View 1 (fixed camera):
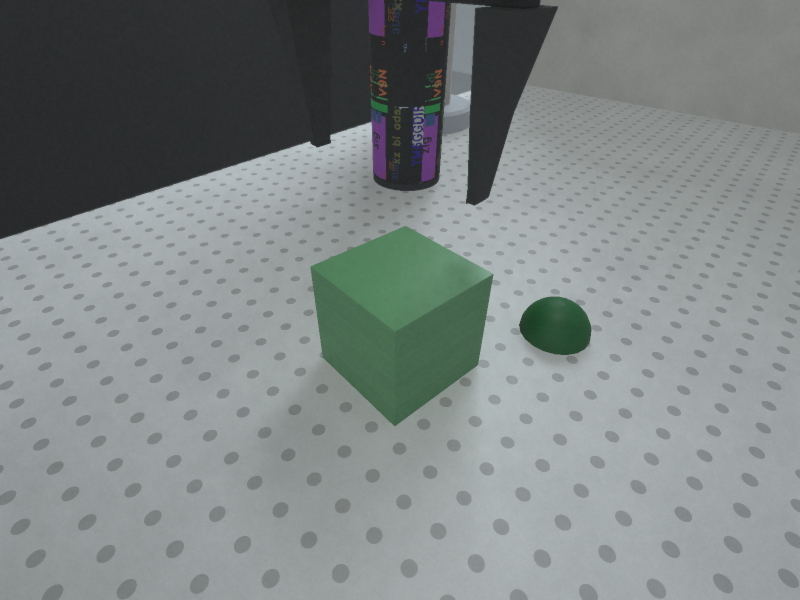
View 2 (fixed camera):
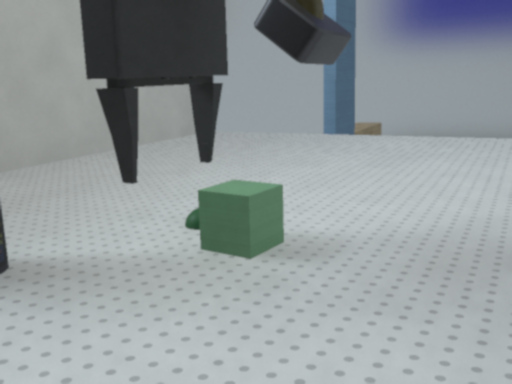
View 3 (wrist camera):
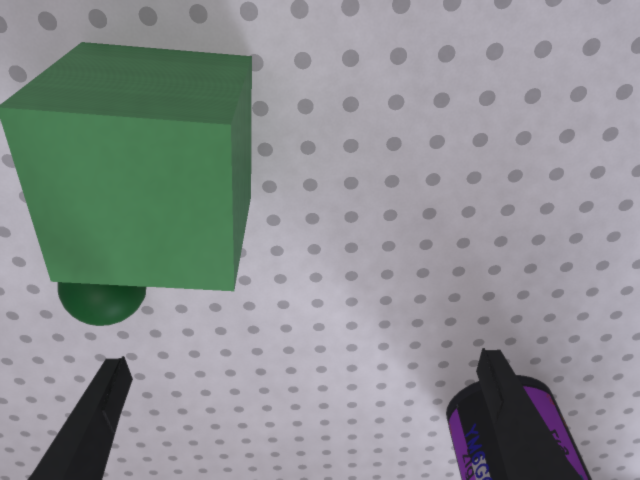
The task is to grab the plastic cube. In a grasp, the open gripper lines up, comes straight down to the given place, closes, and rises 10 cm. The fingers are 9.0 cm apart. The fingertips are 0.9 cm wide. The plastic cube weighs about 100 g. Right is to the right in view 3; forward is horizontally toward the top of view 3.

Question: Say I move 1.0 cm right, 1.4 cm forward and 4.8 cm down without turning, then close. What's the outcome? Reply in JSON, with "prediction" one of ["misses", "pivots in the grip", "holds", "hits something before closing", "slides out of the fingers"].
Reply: {"prediction": "hits something before closing"}

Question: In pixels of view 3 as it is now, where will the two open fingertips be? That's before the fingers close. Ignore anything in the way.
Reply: (194, 218) and (477, 212)

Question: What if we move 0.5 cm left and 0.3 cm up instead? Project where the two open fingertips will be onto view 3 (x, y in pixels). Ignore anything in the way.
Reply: (106, 378) and (463, 370)
